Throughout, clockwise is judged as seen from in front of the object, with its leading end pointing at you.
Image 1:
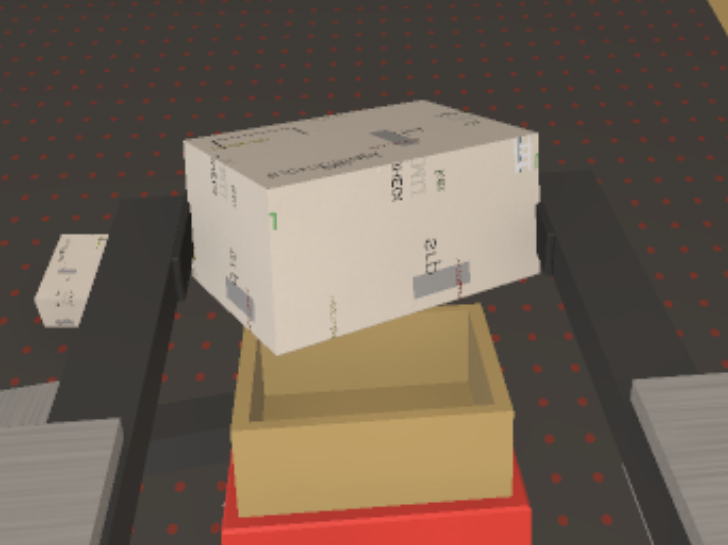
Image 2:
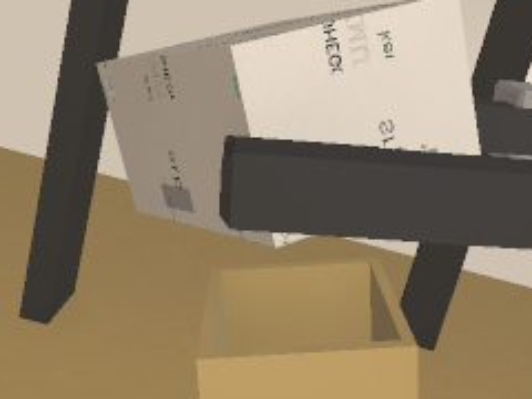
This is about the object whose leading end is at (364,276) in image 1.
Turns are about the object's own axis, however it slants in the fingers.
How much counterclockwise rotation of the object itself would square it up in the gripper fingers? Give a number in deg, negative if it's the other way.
+28

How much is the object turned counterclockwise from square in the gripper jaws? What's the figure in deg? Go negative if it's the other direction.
-28
